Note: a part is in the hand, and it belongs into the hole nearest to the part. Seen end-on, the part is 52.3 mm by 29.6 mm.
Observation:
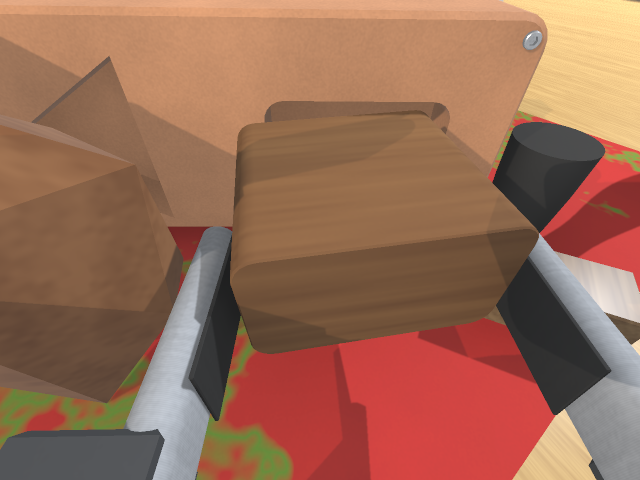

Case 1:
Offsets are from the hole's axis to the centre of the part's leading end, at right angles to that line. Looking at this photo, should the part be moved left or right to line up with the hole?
It should be moved right.
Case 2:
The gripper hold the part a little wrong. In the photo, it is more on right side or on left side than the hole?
Left side
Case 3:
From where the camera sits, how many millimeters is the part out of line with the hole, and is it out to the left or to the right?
6 mm, to the left
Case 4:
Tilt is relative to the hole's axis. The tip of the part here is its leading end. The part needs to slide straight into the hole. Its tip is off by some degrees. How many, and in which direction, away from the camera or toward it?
2 degrees, toward the camera.
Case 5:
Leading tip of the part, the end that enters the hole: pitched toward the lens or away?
Toward the lens
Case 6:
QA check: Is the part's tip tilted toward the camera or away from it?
The tip is tilted 2° toward the camera.
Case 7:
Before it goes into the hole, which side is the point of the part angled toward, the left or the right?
It's angled toward the left.
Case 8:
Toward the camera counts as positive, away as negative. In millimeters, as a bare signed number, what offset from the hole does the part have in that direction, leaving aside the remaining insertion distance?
3
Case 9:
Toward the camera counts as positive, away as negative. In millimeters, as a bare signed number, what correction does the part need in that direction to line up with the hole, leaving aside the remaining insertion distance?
-3
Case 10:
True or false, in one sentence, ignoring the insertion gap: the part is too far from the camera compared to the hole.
False, it is not too far from the camera.
